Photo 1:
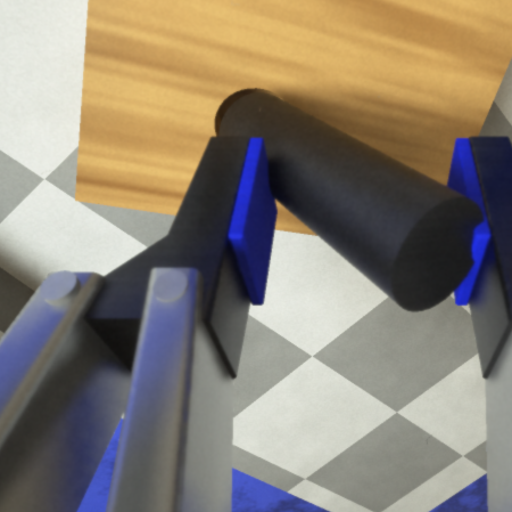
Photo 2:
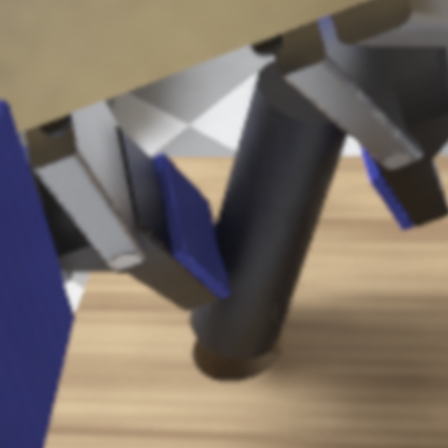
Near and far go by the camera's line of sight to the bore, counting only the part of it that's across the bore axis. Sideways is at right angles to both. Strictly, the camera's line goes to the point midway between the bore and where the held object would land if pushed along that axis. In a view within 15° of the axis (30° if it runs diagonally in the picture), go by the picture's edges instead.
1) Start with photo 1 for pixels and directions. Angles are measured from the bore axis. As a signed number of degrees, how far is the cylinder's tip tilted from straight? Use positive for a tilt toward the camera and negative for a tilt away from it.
-3°

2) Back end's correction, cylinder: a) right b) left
b

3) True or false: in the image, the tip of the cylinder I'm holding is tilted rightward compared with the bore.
False

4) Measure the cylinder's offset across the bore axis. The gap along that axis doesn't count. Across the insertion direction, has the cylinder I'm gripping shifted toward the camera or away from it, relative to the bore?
It has shifted toward the camera.
